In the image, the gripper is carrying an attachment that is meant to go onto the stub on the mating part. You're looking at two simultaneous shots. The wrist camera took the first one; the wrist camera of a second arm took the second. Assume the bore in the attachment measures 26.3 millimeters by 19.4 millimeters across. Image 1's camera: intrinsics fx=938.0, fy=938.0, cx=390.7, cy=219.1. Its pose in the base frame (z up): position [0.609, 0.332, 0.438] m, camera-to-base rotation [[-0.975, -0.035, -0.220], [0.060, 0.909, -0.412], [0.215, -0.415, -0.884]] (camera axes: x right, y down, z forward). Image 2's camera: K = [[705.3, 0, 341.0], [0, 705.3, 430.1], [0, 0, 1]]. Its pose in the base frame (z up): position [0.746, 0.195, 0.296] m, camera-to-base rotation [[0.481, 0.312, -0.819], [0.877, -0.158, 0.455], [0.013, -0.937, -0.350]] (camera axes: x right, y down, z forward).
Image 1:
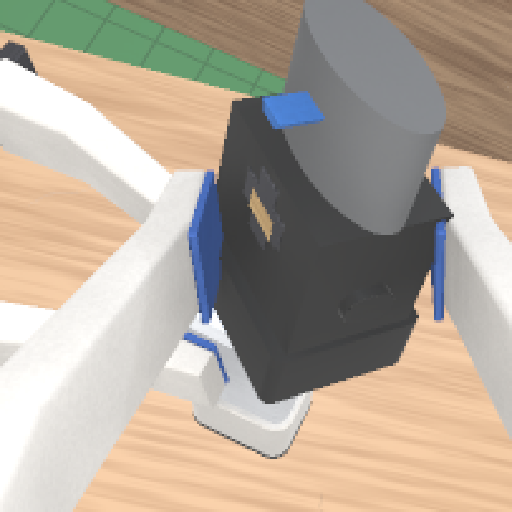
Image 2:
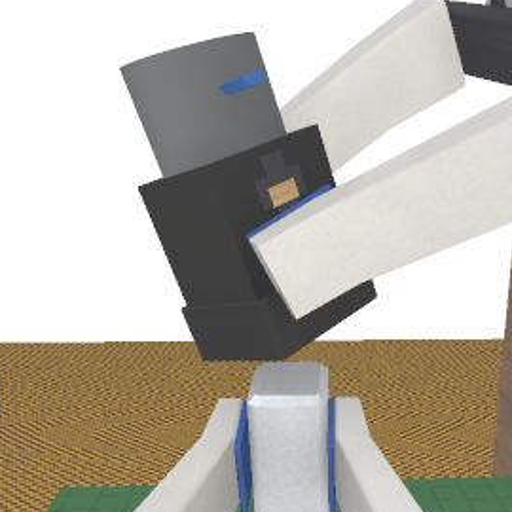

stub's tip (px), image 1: x=254, y=307
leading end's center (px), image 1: x=294, y=309
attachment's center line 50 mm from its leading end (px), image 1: x=350, y=126
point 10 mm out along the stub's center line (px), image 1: x=254, y=288
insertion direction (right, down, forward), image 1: [-0.13, 0.47, 0.87]
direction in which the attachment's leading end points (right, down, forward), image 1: [-0.26, 0.68, 0.69]
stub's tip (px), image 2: x=289, y=377
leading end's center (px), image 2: x=290, y=328
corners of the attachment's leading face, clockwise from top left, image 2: x=198, y=361, x=296, y=302, x=381, y=295, x=283, y=361
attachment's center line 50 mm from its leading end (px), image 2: x=216, y=122
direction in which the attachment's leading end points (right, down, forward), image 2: [0.30, 0.86, 0.41]
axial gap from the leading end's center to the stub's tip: 9.6 mm
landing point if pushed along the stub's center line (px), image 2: x=292, y=364
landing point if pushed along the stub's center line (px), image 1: x=292, y=327

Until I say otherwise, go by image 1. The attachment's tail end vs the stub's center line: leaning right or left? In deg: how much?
right, 8°

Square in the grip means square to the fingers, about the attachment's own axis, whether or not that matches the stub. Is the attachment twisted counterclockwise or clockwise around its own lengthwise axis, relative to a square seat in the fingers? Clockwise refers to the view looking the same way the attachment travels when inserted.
counterclockwise

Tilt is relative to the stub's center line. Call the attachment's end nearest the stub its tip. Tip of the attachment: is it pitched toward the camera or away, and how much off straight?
Toward, 15°

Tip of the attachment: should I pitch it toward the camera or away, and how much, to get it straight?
Away, 15°

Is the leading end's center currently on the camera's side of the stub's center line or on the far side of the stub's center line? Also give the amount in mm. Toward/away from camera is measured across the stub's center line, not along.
camera's side, 4.0 mm

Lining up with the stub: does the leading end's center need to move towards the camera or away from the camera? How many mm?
away, 4.0 mm

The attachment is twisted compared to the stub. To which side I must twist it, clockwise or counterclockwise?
Counterclockwise

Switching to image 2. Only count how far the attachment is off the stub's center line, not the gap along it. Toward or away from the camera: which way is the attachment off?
Away from the camera

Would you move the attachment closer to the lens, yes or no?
Yes
